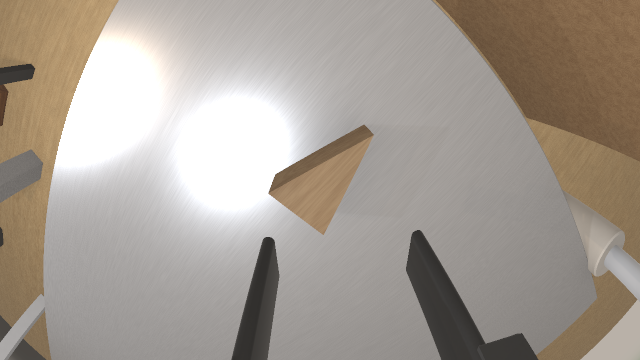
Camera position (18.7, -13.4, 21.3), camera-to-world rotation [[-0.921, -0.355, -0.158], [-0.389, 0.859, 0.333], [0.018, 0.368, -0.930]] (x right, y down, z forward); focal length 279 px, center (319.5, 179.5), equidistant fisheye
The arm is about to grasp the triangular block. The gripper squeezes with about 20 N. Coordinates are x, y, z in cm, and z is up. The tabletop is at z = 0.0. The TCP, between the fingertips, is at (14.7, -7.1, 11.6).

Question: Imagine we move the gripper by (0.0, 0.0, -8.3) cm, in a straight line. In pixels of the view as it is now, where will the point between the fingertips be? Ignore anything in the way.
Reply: (332, 183)

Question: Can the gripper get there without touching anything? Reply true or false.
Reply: false

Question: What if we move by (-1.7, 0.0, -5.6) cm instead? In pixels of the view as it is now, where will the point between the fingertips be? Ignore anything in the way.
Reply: (360, 209)

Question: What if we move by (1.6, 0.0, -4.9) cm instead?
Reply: (310, 195)

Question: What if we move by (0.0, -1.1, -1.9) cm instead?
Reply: (350, 214)

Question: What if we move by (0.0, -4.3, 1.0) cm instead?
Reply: (399, 178)

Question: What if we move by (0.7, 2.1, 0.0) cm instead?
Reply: (310, 284)

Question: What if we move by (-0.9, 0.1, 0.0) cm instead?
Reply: (361, 263)

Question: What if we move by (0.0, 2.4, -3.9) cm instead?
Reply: (320, 246)

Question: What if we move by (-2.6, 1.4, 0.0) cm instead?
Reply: (379, 290)
